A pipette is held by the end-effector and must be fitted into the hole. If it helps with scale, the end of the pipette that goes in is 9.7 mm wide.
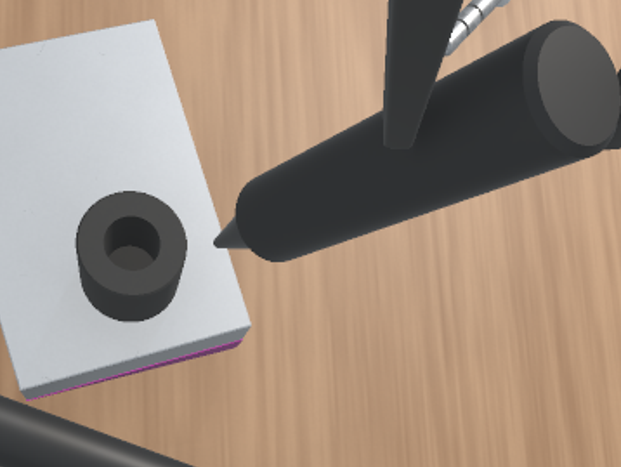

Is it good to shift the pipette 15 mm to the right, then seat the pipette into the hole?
No. That move goes the wrong way. Swing the pipette's back end 20° to the left, pivoting on its tip. Shift the pipette 15 mm to the left. Then guide it straight in.
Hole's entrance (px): (132, 243)
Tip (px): (218, 243)
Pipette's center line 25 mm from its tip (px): (289, 211)
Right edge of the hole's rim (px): (159, 249)
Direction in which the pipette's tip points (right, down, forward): [-0.52, 0.05, 0.85]
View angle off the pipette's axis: 29°
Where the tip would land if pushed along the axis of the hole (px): (211, 260)
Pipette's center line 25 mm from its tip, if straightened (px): (236, 194)
